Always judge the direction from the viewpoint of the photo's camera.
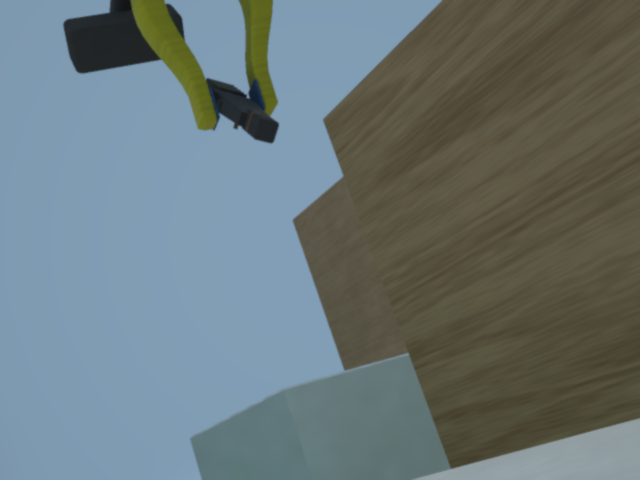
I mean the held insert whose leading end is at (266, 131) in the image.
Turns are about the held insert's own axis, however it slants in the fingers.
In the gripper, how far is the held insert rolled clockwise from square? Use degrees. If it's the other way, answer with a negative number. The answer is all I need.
26
